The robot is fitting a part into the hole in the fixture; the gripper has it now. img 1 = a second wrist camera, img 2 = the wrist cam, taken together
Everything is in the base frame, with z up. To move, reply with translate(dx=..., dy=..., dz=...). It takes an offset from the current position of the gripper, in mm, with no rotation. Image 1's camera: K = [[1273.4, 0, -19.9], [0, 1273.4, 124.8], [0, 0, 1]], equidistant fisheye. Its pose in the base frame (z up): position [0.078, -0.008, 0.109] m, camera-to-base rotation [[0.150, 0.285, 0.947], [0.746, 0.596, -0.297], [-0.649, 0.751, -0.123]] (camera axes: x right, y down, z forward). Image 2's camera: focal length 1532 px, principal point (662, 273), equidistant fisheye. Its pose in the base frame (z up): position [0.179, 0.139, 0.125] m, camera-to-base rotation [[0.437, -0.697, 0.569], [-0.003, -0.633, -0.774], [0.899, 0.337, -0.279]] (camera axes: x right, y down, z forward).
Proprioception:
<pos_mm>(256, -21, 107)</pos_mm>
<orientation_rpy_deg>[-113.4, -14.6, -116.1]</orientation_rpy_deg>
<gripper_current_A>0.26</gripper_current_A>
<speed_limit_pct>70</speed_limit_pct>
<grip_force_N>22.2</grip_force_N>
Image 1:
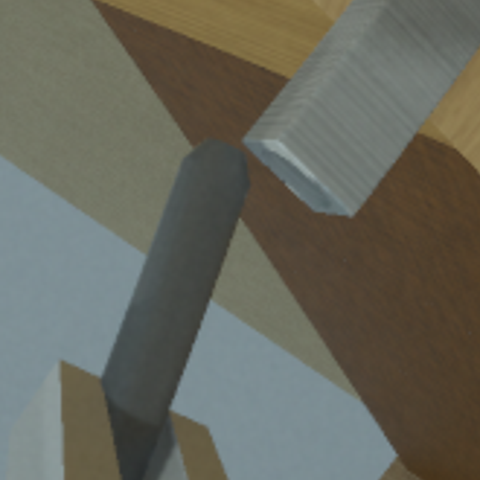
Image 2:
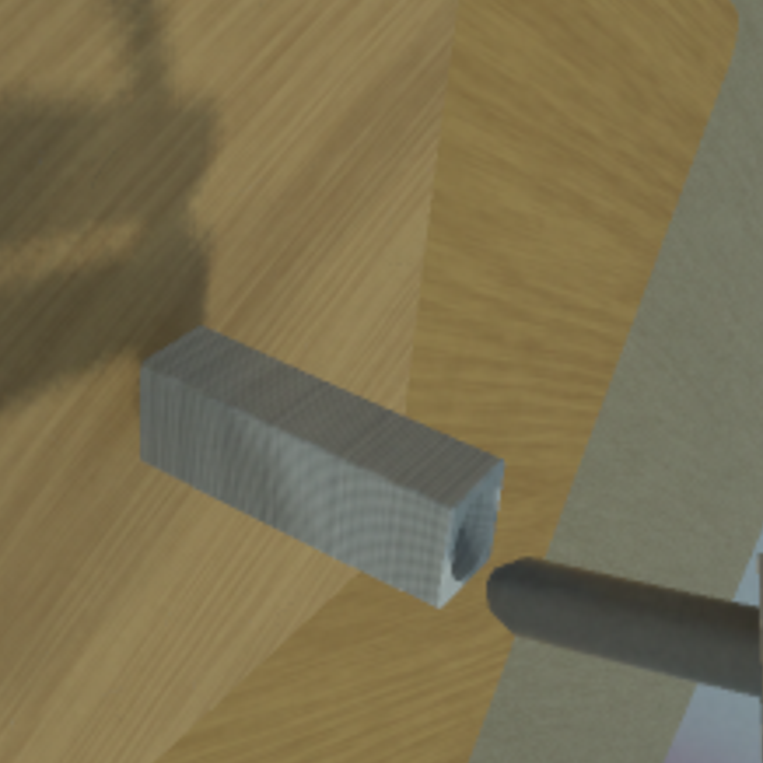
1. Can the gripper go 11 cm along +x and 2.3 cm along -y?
translate(dx=110, dy=-23, dz=0)
